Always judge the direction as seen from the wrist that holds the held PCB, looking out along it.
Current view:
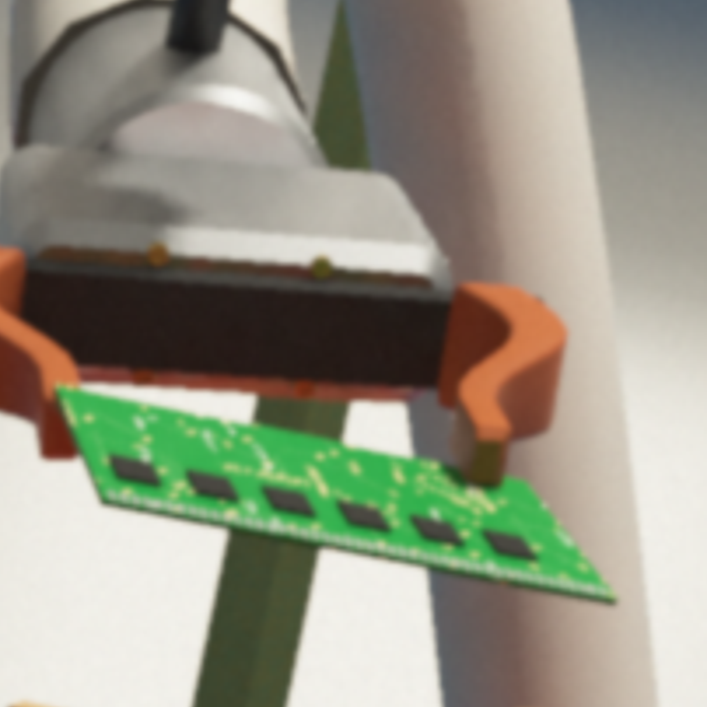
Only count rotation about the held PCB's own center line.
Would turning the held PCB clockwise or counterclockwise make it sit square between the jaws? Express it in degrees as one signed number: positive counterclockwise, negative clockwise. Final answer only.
-10
